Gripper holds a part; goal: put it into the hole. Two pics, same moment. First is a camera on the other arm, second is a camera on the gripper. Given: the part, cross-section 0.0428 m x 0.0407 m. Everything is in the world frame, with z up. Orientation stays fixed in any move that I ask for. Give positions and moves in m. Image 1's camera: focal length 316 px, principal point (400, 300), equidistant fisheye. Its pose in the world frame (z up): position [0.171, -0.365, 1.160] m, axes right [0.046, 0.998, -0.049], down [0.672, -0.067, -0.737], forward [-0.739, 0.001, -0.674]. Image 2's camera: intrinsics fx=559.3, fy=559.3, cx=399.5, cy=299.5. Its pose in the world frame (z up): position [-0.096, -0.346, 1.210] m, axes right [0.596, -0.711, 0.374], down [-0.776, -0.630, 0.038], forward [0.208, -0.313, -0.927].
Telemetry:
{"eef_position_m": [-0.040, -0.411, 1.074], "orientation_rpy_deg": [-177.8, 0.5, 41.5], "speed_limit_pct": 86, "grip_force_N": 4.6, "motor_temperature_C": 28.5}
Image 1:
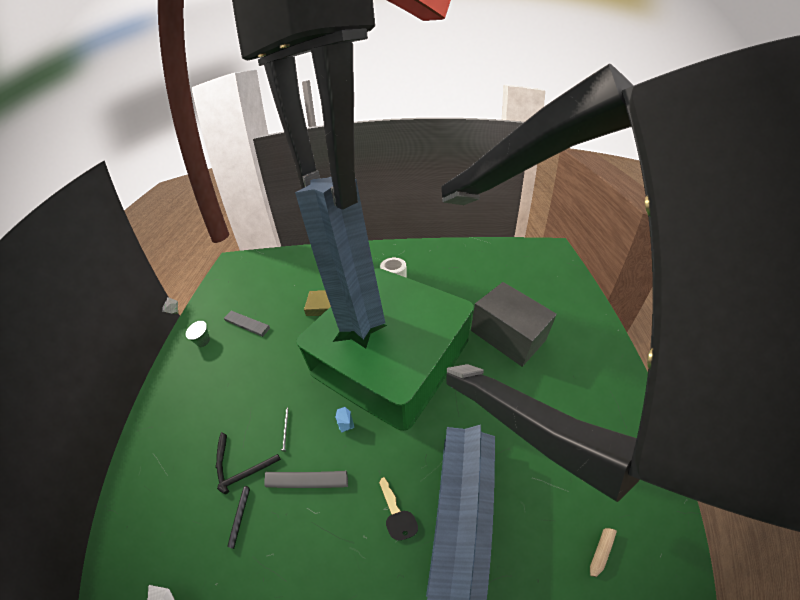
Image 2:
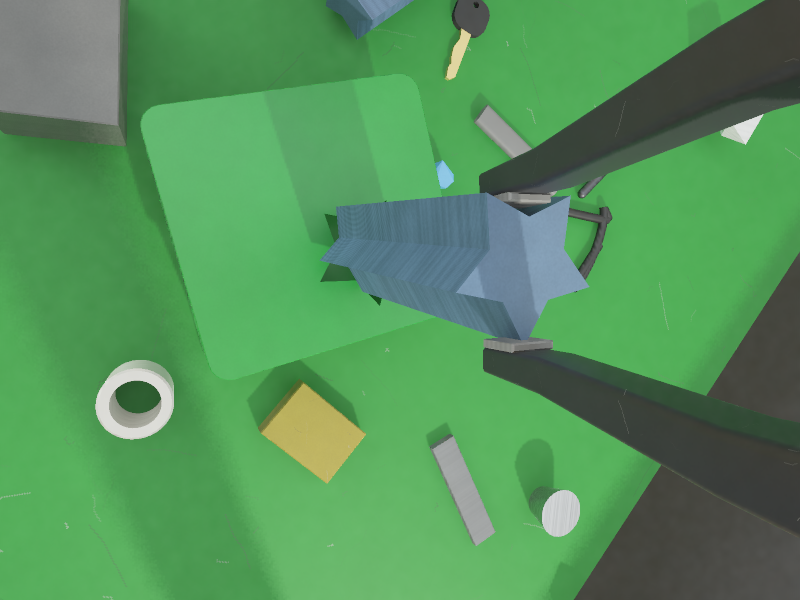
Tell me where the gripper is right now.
[-0.040, -0.411, 1.074]
